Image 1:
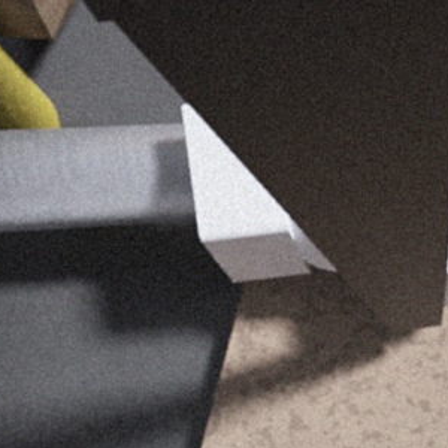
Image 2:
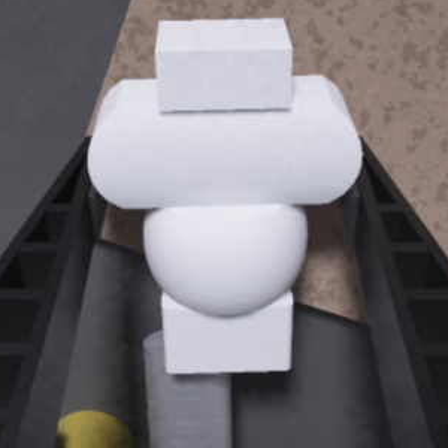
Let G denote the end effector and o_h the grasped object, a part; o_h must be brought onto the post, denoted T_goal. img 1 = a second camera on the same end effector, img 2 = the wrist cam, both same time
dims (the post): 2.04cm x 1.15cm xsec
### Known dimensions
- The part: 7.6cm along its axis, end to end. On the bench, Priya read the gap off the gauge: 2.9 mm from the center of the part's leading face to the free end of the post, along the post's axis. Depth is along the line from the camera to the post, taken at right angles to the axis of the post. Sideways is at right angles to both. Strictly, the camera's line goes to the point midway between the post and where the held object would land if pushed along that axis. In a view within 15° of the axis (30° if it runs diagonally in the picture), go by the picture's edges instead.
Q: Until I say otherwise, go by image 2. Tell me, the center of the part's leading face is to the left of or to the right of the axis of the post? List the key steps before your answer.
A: Leading end at [227, 342], post at [186, 341]
Gap along the axis ≈ 2.9 mm
Pushed straight on, it lands at [227, 352]
Its miss has a component of 40.5 px to the right
Scale that way ≈ 4.28 px/mm
Offset = 40.5 / 4.28 = 9.5 mm
Final answer: right

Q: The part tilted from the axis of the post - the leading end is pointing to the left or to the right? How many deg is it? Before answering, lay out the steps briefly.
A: Leading end at [227, 342]
50 mm back along its center line: [224, 153]
If it were straight, that would be at [222, 141]
The difference has a component of 0.8 px to the right
At about 4.87 px/mm, that's 0.8 / 4.87 = 0.2 mm
Its back end leans asin(0.2 / 50) = 0° that way
Final answer: 0 deg

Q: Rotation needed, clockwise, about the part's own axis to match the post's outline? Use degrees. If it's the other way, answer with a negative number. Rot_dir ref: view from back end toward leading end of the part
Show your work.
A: Across its leading end, its midline runs from [167, 343] to [287, 340]
Matched to the post, that would run from [167, 342] to [287, 341]
So it's rolled about 2° anticlockwise
Final answer: 2

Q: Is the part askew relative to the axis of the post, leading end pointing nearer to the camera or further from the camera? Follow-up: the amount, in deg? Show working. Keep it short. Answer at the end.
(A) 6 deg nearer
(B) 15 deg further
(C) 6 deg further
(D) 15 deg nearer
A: Leading end at [227, 342]
50 mm back along its center line: [224, 153]
If it were straight, that would be at [222, 141]
The difference has a component of 10.5 px nearer to the camera
At about 1.95 px/mm, that's 10.5 / 1.95 = 5.4 mm
Its back end leans asin(5.4 / 50) = 6° that way, so its leading end points further from the camera
Final answer: C

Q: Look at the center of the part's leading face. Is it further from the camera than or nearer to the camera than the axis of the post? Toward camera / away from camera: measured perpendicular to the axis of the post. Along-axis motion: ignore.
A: nearer

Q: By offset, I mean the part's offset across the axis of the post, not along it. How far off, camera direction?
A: 4.7 mm too close to the camera.

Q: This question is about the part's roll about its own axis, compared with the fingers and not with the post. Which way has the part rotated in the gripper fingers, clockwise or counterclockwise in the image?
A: Counterclockwise

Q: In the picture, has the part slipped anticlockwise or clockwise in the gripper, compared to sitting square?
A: anticlockwise
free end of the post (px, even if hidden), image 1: [196, 172]
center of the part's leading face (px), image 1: [209, 201]
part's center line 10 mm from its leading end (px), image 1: [254, 195]
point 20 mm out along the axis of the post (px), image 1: [286, 168]
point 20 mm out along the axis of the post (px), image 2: [183, 268]
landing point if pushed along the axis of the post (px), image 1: [195, 201]
